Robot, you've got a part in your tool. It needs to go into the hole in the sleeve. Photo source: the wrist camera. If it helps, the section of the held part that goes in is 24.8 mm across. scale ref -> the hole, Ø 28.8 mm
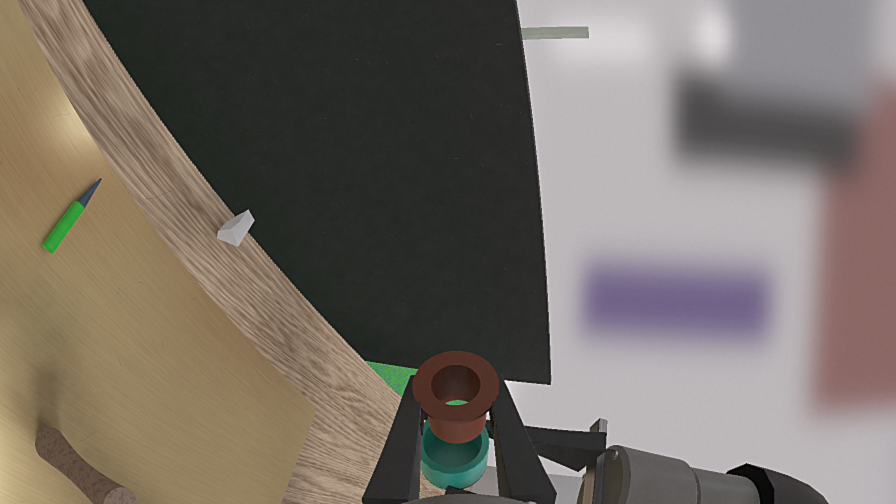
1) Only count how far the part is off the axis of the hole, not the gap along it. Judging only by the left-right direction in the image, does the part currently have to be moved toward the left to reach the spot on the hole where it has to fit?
Yes
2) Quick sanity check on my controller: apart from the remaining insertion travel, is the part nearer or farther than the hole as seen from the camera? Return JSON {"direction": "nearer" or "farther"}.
{"direction": "nearer"}
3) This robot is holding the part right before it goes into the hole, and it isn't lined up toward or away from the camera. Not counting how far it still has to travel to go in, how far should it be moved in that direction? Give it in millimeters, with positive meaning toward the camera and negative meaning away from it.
-3 mm
